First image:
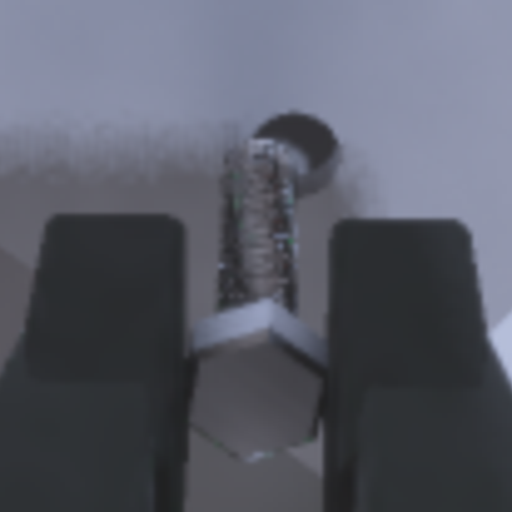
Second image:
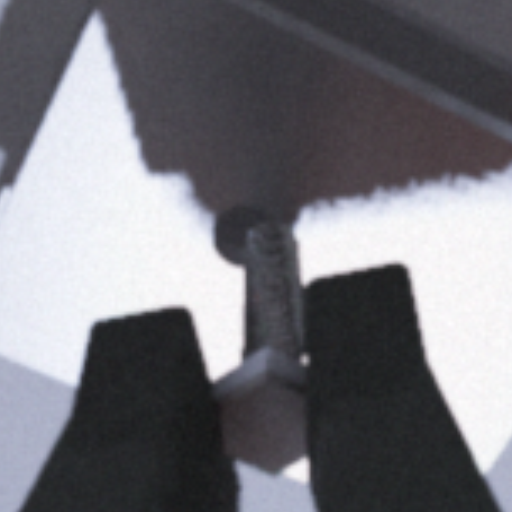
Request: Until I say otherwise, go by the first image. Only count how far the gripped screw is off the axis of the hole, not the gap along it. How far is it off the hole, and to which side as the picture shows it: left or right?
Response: 2.9 mm to the left
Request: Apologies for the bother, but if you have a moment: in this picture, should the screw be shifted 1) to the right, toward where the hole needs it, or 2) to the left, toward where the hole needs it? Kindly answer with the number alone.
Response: 1
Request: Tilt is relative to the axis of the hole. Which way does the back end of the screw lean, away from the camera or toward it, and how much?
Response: Away from the camera, 1.6 degrees.
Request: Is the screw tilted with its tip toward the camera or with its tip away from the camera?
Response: It's tilted 1.6° with its tip toward the camera.
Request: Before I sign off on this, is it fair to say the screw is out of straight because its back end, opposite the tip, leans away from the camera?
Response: Yes
